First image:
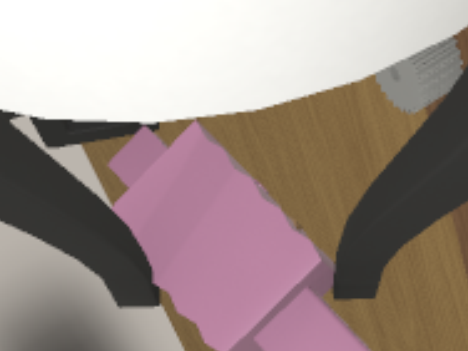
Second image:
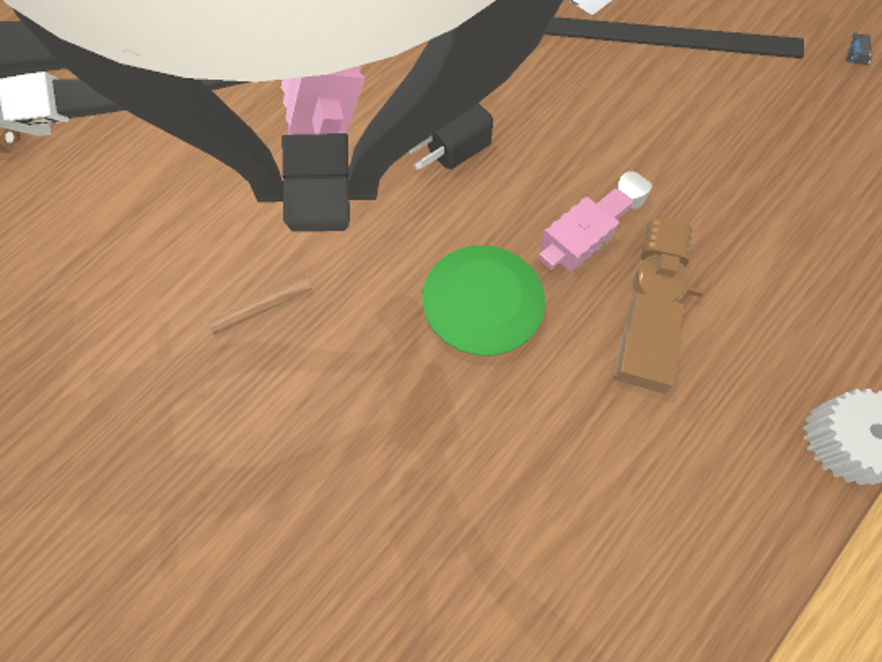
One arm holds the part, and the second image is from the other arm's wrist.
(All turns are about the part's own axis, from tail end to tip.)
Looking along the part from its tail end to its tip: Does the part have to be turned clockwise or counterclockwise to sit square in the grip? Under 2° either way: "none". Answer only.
Clockwise

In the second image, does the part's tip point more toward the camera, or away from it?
Toward

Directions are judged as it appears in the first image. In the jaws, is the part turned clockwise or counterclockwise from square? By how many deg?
Counterclockwise, 18°

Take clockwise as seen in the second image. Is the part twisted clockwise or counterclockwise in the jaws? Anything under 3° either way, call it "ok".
Clockwise

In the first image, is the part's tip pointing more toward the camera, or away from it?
Away

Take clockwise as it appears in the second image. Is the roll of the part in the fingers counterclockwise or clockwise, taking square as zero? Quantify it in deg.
Clockwise, 18°
